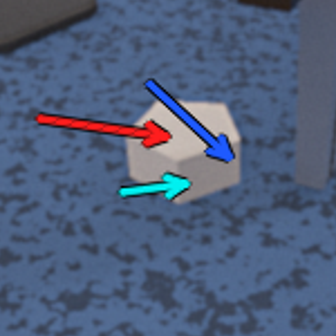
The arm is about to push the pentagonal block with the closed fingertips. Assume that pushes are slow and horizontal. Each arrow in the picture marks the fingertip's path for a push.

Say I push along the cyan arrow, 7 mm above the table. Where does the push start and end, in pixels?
From (122, 192) to (185, 183)

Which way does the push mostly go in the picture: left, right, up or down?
right

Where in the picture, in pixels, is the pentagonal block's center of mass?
(186, 148)

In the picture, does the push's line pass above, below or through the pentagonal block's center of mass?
Below it

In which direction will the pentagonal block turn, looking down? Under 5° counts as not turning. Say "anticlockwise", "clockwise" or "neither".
anticlockwise
